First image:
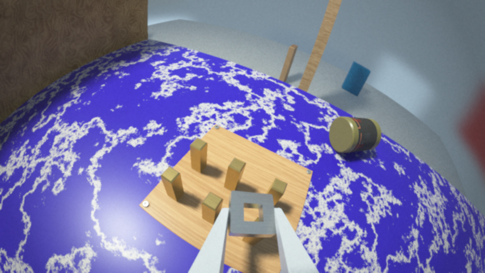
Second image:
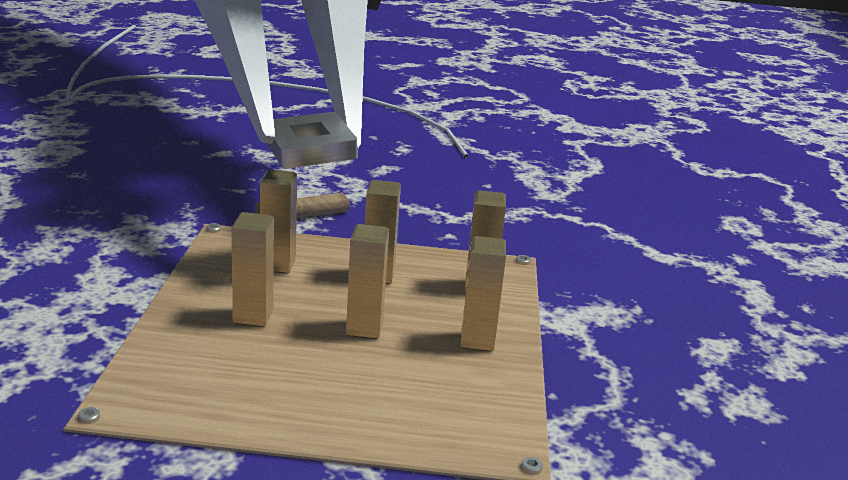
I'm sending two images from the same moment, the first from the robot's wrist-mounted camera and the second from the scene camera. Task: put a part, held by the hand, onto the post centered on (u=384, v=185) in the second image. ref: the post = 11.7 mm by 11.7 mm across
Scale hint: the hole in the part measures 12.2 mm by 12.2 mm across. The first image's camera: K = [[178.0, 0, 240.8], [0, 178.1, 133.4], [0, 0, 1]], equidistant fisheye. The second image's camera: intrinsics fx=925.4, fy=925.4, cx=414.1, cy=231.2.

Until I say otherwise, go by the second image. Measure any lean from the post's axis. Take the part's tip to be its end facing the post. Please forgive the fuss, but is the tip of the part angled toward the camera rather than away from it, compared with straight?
No

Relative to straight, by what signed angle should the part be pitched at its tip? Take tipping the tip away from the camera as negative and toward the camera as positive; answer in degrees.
+3°

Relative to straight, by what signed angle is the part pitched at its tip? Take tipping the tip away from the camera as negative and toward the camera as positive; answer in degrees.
-3°

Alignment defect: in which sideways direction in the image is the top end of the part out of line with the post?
Left

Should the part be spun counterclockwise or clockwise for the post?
Clockwise

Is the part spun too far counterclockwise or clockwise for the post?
Counterclockwise

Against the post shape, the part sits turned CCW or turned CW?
CCW

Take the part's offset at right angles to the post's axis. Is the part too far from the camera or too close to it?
Too far from the camera, by 6 mm.

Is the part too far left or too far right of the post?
left
